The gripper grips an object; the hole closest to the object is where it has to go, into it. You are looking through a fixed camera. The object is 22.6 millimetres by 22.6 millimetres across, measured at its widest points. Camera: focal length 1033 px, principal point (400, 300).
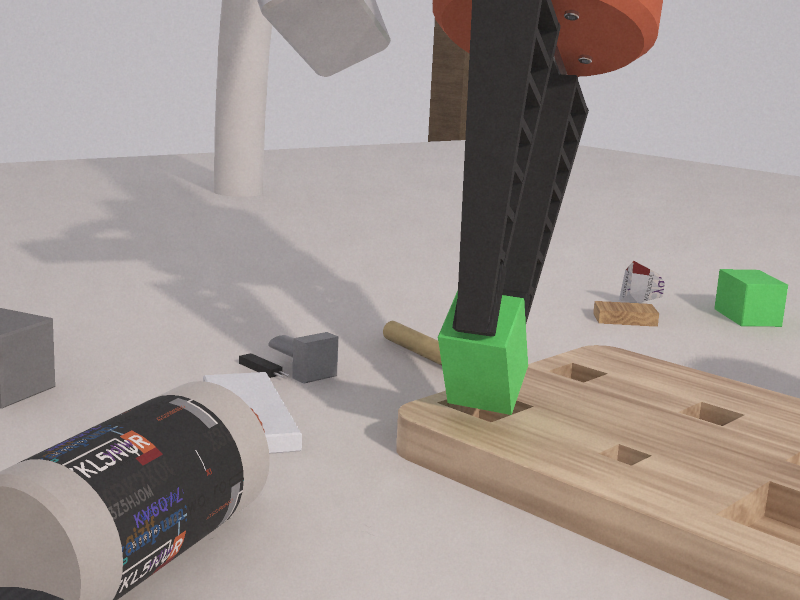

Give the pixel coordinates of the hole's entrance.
(485, 404)
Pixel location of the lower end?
(488, 385)
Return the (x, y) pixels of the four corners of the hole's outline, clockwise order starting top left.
(436, 402), (480, 388), (534, 406), (490, 422)
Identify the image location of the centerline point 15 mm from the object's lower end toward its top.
(485, 356)
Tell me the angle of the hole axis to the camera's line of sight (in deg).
69.9 degrees
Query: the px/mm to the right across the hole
2.9
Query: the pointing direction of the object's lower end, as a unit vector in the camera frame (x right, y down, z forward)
[0.13, 0.70, 0.70]
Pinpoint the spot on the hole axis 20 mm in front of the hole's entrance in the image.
(489, 349)
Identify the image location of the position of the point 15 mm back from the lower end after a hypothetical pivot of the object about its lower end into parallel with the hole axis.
(491, 343)
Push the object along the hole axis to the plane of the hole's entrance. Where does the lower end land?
(486, 405)
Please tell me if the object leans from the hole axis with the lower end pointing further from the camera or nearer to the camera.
further
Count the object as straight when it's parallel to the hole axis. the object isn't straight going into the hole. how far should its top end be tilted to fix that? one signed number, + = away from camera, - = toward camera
+31.1°
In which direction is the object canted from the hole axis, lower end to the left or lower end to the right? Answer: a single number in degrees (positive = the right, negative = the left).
+6.7
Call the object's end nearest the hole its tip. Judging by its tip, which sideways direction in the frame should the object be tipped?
Left
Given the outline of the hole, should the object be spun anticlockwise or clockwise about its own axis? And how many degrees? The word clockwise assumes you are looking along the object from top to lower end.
clockwise, 23.3 degrees
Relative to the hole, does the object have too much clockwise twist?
No.
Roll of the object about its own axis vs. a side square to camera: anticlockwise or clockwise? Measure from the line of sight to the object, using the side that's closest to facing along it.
clockwise
